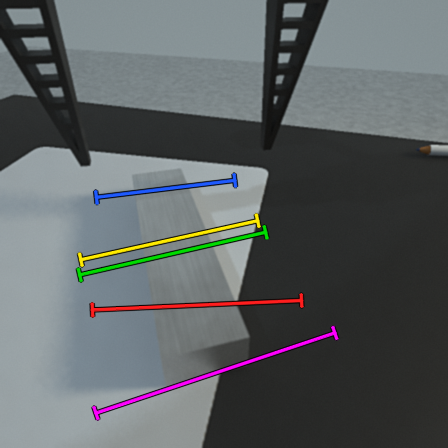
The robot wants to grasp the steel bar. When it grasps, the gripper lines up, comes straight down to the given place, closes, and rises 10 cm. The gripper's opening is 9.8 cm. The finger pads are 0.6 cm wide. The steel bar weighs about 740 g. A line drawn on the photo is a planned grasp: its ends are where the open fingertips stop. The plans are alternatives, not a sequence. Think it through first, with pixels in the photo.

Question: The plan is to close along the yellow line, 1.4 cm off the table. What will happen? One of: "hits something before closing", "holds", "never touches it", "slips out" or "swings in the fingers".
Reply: Open fingertips: (80, 259) and (257, 220)
Way in: clear.
The fingers overlap it by 0.5 cm from their tips.
Width at the pads: 3.4 cm
Once gripped, the pads press on it head-on.
Weight: about 740 g
Center of mass: (175, 246), 0.1 cm horizontally from the middle of where it's gripped
The pads can hold that.
Answer: holds

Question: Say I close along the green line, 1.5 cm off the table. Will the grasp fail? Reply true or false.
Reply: Open fingertips: (79, 274) and (265, 232)
Way in: clear.
The fingers overlap it by 0.4 cm from their tips.
Width at the pads: 3.4 cm
Once gripped, the pads press on it head-on.
Weight: about 740 g
Center of mass: (175, 246), 1.1 cm horizontally from the middle of where it's gripped
The pads can hold that.
Answer: false
